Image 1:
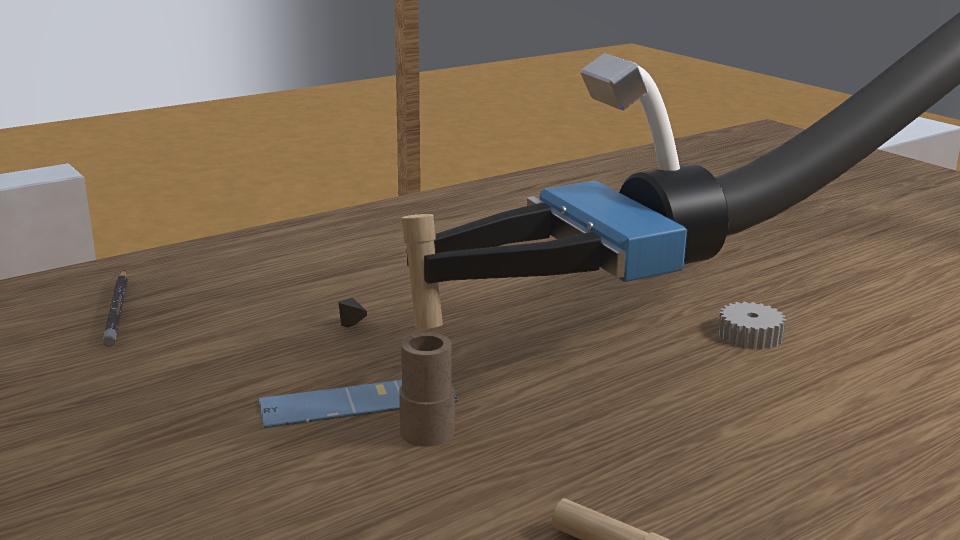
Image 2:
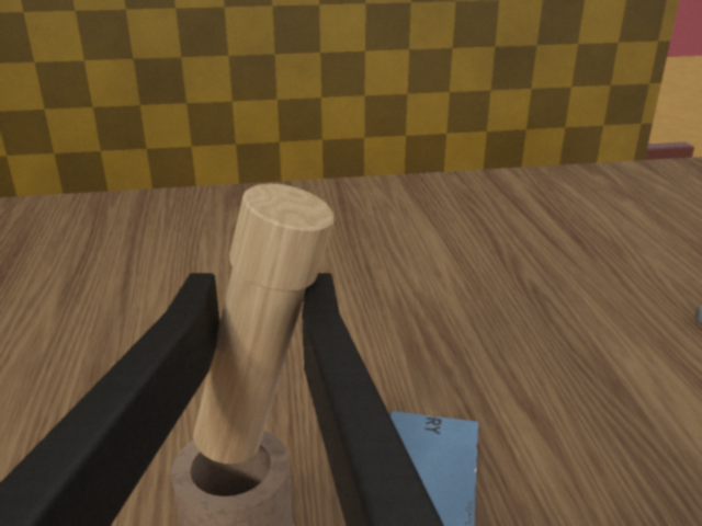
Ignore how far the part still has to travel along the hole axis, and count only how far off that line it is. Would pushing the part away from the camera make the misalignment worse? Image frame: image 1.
Yes
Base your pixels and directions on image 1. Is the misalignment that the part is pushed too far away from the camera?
Yes
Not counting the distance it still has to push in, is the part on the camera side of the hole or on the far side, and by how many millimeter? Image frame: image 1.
On the far side, 1 mm.
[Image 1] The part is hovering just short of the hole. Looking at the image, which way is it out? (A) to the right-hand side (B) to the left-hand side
A
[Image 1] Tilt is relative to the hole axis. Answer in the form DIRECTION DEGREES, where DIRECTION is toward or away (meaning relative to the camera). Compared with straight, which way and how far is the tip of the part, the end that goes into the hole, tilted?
toward 15
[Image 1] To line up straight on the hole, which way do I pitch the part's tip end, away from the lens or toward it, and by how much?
Away from the lens, 15°
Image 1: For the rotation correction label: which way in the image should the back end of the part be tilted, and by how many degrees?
Right, 6°
